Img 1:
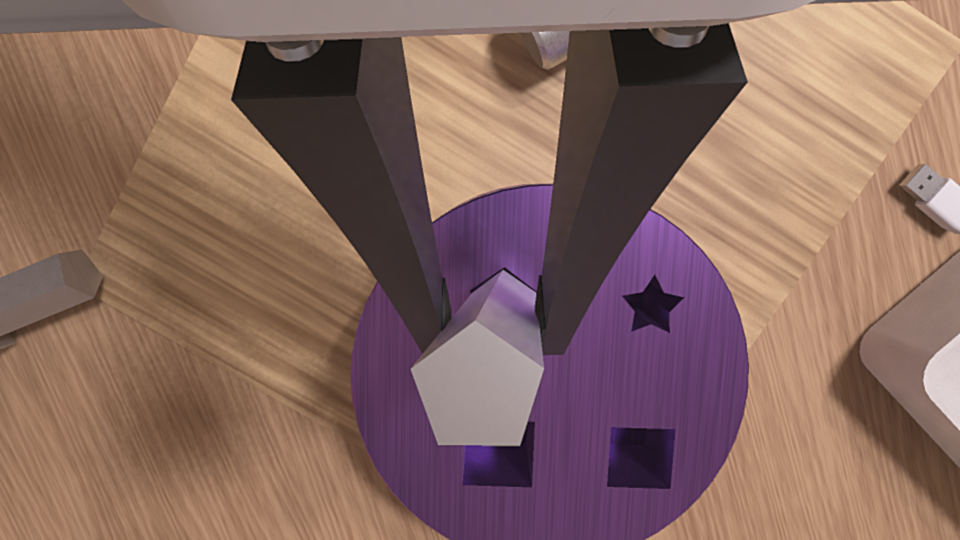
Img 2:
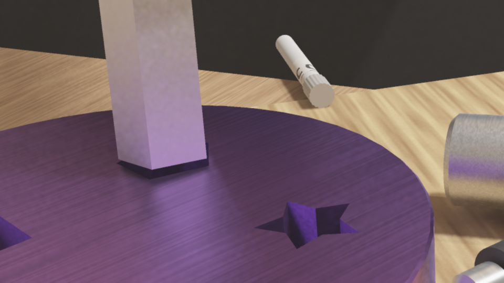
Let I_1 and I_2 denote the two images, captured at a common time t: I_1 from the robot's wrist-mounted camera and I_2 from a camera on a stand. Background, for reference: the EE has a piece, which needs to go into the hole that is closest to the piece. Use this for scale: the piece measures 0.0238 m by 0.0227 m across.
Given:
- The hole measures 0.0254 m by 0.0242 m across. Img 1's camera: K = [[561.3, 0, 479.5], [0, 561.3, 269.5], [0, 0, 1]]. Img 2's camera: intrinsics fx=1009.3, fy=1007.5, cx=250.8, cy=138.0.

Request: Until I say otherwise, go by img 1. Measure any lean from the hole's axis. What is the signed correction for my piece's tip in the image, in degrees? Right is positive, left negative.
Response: -4°
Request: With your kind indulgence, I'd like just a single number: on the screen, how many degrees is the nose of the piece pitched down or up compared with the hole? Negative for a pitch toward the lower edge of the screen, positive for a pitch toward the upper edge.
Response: -4°
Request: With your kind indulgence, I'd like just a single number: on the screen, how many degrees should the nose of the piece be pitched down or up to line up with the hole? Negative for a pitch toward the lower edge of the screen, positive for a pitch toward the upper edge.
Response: +4°
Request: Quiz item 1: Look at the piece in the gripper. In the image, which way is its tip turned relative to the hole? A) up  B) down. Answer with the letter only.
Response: B
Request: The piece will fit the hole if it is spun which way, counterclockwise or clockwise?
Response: clockwise
